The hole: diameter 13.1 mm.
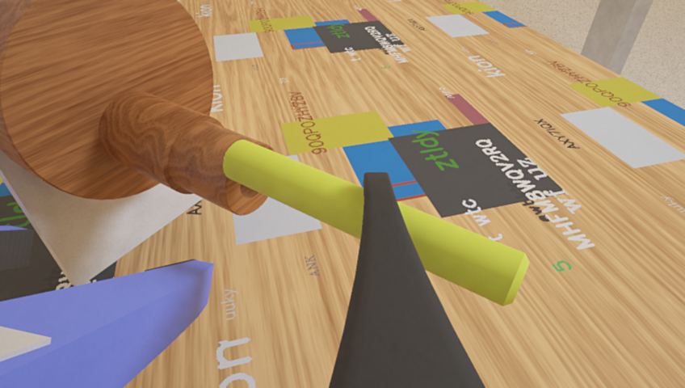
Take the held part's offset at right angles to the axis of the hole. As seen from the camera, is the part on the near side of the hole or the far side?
near

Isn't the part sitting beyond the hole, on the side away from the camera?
No

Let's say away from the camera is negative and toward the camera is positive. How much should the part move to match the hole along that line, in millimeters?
-13.6 mm

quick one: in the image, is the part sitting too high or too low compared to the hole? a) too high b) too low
a

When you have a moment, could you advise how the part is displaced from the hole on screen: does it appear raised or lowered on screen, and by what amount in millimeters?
Raised, 4.1 mm
